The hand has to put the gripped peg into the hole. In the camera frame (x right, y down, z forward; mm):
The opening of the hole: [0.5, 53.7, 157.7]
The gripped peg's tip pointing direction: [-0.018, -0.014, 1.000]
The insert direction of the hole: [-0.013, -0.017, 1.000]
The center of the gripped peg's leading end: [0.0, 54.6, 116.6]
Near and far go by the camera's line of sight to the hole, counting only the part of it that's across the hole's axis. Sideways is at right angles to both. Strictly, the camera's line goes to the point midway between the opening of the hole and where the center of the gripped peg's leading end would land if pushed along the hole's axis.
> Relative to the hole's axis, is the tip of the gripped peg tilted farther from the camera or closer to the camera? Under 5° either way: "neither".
neither

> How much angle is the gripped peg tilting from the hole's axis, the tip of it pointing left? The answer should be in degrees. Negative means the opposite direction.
0

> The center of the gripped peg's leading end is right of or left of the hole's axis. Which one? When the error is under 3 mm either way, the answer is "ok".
ok
